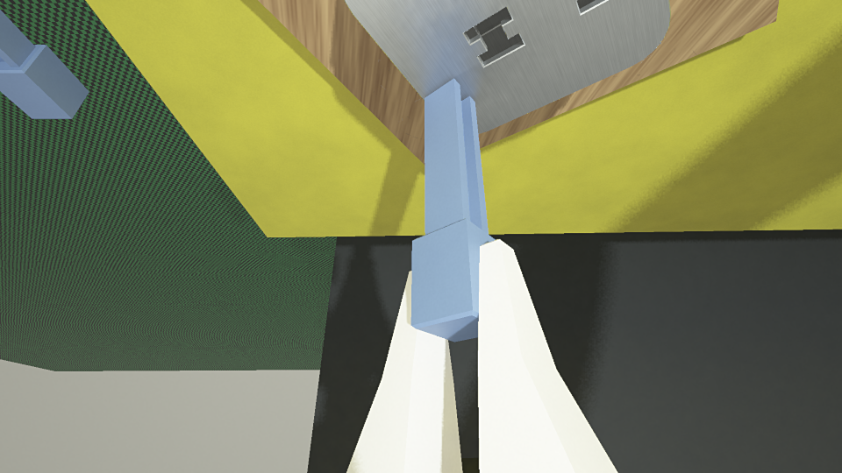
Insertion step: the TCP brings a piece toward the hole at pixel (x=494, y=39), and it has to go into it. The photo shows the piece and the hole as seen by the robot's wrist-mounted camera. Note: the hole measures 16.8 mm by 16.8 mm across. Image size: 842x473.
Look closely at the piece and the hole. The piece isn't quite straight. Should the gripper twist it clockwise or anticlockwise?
clockwise
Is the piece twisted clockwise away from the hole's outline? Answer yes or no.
No
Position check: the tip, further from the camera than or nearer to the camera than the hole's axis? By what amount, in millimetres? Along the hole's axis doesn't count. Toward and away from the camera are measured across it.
24.1 mm further
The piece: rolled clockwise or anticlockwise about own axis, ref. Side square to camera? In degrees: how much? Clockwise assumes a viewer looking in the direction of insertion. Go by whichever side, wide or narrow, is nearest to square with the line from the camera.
33.6° anticlockwise
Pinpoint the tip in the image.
[449, 99]
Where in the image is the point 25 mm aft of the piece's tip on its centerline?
[452, 141]
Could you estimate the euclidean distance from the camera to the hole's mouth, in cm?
16.2 cm
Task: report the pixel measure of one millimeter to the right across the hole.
2.8
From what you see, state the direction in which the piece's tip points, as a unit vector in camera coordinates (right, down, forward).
[0.00, -0.87, 0.50]
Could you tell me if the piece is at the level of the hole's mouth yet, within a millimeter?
yes
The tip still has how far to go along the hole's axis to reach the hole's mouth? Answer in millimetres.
0.1 mm
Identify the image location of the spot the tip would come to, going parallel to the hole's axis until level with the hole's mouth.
[449, 99]
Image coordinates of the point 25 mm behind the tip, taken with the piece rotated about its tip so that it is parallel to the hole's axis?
[452, 141]
